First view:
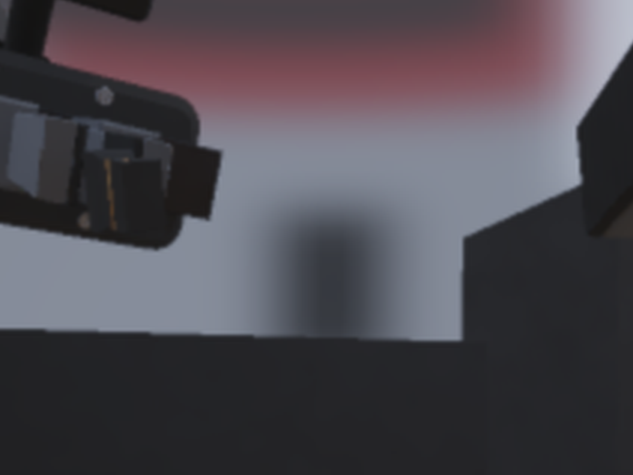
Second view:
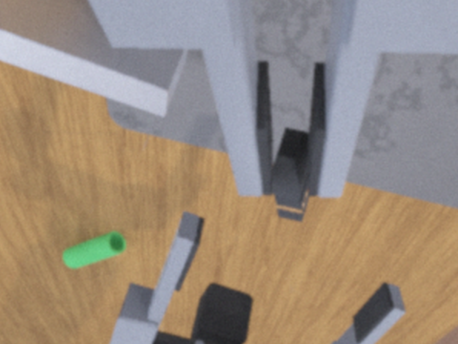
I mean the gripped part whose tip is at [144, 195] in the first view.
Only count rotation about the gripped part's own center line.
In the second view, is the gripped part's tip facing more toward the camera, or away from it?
Away
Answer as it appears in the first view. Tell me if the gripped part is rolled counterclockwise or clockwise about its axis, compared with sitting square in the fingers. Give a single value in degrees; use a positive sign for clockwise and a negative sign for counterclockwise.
-14
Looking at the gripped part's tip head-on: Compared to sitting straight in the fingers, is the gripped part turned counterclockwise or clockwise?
Counterclockwise
